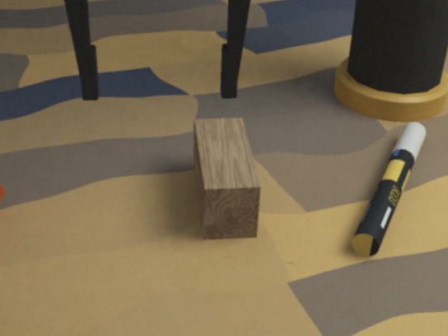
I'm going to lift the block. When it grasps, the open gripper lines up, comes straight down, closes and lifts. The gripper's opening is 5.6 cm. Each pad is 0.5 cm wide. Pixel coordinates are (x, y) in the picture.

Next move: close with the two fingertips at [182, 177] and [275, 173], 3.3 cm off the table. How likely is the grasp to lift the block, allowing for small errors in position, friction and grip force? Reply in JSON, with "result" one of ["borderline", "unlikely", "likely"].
{"result": "likely"}
